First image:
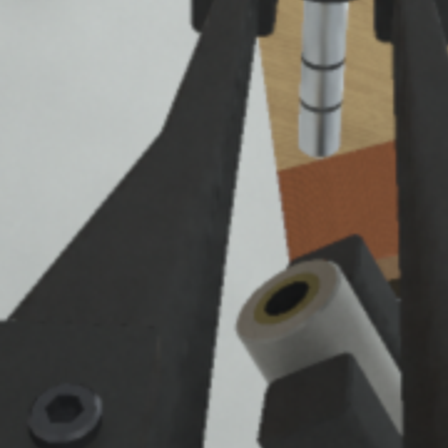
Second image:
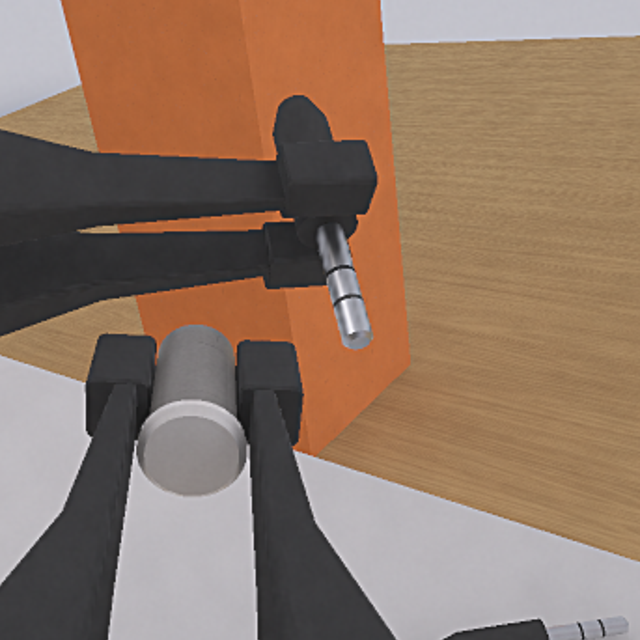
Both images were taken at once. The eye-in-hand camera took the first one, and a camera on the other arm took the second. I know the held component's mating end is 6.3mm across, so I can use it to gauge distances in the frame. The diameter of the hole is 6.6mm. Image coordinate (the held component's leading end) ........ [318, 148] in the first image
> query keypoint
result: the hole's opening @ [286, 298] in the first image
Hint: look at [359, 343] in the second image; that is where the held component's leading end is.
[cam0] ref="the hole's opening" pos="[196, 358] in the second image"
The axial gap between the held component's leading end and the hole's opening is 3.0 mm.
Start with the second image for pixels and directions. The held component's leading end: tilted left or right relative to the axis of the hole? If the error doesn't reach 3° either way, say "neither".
right
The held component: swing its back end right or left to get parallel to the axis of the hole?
right
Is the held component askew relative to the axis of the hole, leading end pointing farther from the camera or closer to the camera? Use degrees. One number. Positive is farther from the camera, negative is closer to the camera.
32
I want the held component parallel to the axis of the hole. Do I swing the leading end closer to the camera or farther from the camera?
closer
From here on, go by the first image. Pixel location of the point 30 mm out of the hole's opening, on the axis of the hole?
[172, 107]
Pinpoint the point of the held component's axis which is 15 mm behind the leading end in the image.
[322, 67]
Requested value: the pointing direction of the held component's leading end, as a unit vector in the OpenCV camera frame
[-0.05, 0.88, 0.47]
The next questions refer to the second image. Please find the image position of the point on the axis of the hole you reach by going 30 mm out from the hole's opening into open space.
[198, 298]
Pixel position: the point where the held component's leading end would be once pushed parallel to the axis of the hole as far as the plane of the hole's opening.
[361, 350]
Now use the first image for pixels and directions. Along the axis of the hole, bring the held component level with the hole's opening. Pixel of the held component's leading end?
[327, 164]
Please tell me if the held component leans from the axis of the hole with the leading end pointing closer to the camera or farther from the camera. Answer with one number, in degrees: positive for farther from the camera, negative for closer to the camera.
21
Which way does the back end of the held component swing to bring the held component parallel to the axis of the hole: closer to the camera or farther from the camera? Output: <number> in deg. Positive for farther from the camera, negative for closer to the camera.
21
